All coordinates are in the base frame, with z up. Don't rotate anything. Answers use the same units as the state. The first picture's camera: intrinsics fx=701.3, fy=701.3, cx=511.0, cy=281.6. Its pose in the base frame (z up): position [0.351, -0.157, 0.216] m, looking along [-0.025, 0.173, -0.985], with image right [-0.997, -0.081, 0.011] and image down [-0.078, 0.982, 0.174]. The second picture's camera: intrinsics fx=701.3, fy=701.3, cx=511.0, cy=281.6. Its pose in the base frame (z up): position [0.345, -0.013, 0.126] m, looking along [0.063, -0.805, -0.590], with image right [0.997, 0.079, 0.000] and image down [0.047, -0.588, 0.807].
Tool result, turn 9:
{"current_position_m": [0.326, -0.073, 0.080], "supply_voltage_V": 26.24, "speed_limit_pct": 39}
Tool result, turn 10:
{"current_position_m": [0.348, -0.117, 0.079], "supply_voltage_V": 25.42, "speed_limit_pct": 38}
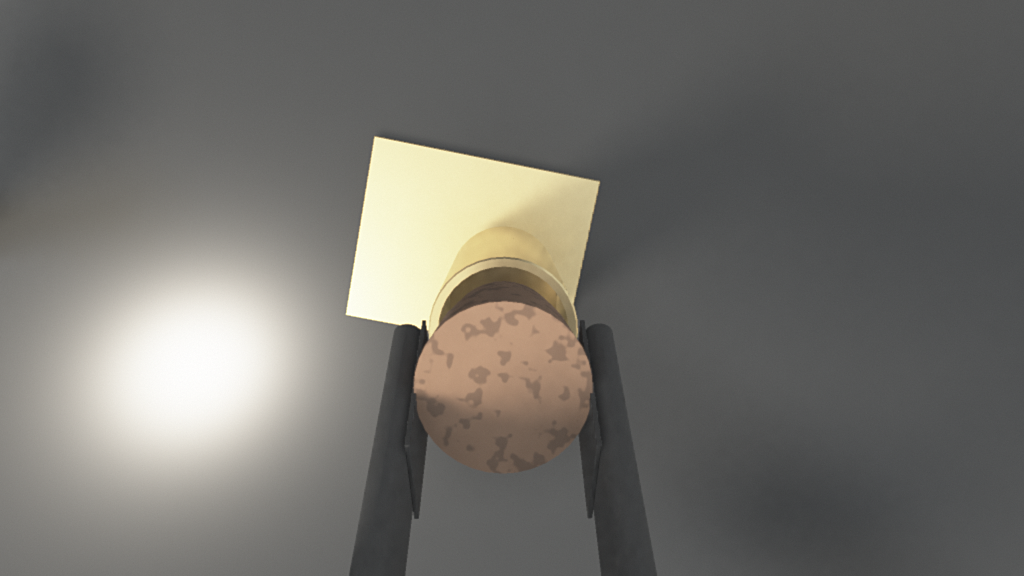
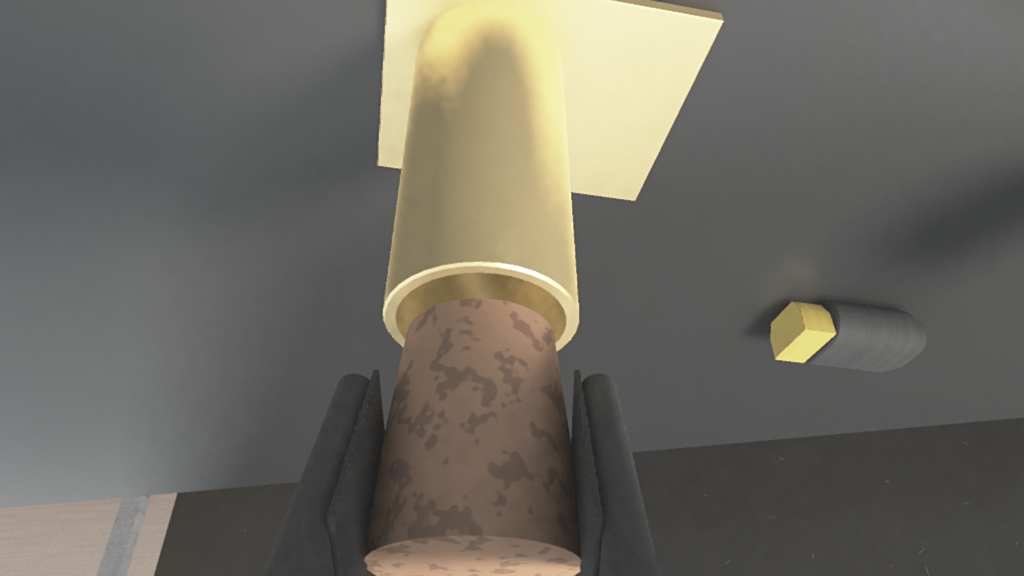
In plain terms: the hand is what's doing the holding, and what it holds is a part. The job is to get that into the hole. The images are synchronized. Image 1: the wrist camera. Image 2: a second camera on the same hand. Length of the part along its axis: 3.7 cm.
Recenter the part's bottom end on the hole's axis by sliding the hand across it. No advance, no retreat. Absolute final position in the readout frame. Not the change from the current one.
[0.348, -0.117, 0.079]

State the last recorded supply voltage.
25.42 V

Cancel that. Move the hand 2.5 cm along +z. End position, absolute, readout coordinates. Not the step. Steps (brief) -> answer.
Now at [0.348, -0.117, 0.079]
Move by [0.000, 0.000, 0.025]
x: 0.348 + 0.000 = 0.348
y: -0.117 + 0.000 = -0.117
z: 0.079 + 0.025 = 0.104
Answer: [0.348, -0.117, 0.104]
